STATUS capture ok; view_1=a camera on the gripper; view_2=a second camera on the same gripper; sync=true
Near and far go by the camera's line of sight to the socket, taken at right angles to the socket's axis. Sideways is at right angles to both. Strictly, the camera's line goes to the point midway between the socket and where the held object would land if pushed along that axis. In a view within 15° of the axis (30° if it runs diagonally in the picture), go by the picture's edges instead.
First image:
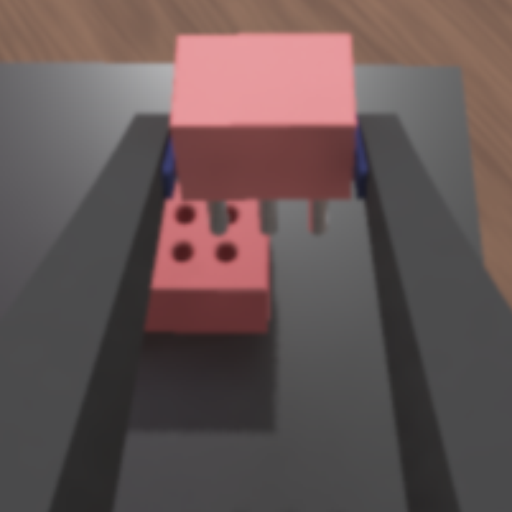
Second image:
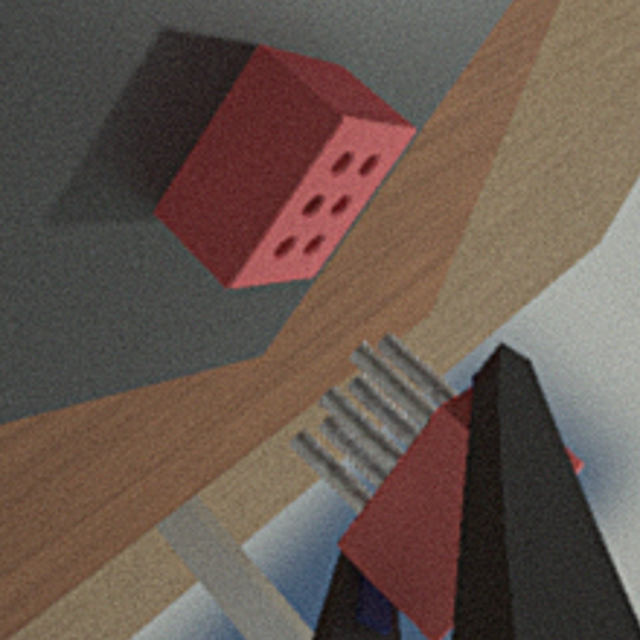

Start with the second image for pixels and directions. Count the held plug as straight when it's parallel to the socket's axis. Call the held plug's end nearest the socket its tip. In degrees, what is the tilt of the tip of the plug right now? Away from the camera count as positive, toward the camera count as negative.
-2°
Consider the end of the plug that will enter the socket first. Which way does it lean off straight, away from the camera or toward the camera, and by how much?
Toward the camera, 2°
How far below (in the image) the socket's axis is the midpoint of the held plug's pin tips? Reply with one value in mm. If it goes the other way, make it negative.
17
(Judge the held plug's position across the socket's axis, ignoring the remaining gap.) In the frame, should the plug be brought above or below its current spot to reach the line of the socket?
Above
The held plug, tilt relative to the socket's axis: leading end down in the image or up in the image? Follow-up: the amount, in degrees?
2° down
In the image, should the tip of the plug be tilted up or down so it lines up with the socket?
up
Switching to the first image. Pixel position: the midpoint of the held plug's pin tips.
[268, 207]
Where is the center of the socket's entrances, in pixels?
[183, 232]
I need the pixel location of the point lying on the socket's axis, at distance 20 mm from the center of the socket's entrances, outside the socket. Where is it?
[174, 173]
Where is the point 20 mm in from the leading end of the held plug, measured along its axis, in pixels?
[265, 131]
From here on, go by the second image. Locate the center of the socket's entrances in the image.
[327, 206]
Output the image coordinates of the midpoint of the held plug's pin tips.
[341, 387]
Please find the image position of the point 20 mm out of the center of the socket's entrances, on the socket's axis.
[419, 292]
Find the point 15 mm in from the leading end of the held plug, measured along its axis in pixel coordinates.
[418, 461]
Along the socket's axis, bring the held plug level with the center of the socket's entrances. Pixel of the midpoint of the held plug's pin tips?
[245, 289]
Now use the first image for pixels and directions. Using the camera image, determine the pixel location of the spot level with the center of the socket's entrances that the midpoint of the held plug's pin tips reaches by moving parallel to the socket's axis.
[269, 268]
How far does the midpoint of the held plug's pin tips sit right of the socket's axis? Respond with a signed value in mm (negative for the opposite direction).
15
